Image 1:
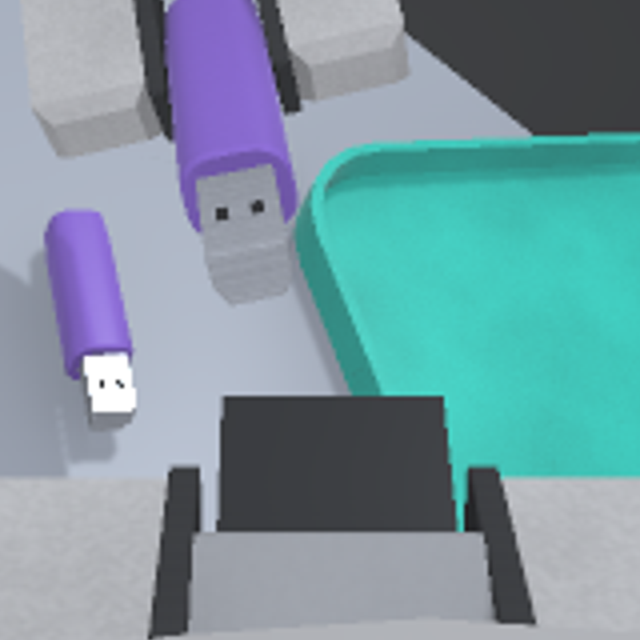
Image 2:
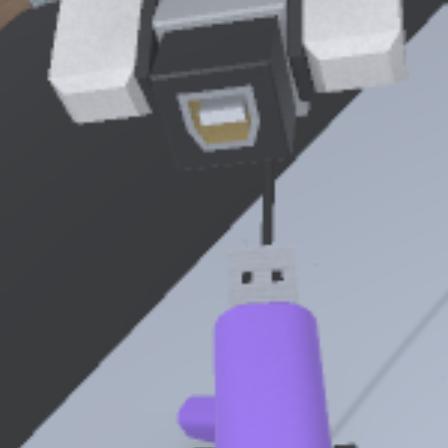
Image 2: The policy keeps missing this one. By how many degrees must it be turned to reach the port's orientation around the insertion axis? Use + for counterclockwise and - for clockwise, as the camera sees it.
9°

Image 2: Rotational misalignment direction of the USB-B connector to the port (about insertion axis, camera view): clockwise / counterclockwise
clockwise

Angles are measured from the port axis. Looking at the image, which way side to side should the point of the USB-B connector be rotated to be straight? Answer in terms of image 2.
Right

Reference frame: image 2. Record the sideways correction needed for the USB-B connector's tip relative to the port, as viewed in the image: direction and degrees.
Right, 8°

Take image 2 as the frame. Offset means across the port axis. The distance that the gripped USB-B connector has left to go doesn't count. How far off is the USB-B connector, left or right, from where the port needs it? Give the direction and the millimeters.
8.3 mm right

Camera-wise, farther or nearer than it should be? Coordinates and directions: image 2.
Farther

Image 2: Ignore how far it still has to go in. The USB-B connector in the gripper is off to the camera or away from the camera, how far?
Away from the camera, 3.3 mm.
